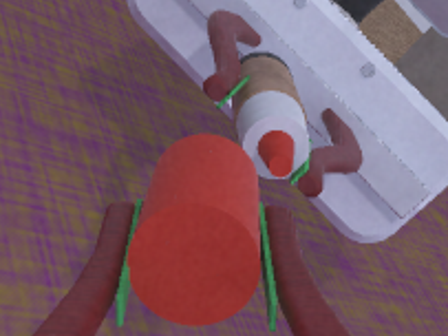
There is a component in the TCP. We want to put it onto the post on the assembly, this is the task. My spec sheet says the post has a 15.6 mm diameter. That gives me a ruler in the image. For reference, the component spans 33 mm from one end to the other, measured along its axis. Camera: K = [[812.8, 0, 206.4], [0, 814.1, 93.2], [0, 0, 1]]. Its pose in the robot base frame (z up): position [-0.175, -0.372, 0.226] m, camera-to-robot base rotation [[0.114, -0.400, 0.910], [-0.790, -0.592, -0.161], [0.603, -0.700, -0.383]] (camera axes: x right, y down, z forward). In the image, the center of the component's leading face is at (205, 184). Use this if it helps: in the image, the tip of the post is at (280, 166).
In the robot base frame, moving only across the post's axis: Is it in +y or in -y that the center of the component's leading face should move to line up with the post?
-y
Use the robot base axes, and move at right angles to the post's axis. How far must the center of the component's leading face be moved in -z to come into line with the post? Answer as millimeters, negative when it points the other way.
-10
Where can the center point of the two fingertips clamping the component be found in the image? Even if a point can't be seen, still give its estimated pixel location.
(199, 211)
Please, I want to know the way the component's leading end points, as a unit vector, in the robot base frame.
[0.99, -0.04, -0.16]
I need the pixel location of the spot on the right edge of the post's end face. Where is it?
(292, 165)
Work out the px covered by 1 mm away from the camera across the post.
4.8
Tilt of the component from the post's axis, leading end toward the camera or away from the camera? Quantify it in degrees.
Away, 0.5°
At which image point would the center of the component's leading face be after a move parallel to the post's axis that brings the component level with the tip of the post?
(205, 173)
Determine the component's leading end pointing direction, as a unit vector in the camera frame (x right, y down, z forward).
[0.05, -0.26, 0.96]
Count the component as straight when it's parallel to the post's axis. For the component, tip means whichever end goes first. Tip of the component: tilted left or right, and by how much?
Right by 2.7°
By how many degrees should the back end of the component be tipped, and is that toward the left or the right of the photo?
2.7°, toward the right.
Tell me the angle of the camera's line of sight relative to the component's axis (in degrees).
21.7°
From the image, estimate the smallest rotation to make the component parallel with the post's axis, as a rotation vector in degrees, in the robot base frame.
[0, 2, 2]
